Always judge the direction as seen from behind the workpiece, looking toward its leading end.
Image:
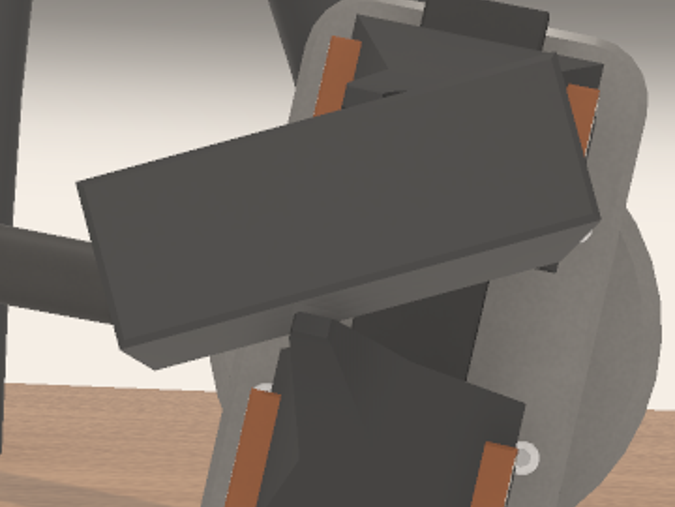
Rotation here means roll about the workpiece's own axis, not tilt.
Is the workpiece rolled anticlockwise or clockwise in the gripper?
clockwise
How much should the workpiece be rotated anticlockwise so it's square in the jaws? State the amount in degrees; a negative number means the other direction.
28
